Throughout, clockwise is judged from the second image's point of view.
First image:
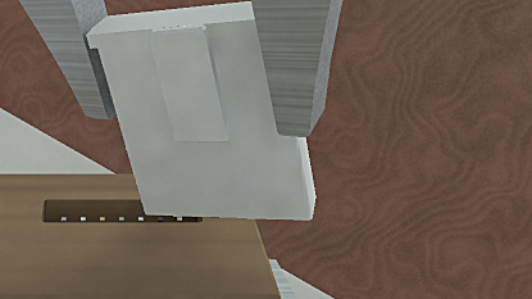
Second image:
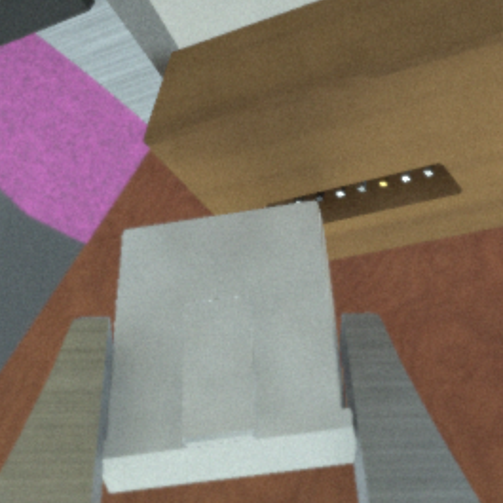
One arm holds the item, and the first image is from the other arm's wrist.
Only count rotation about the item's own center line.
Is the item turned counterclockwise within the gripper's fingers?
yes
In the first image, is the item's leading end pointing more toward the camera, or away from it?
away
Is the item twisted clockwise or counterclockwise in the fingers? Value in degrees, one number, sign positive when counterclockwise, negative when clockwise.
11
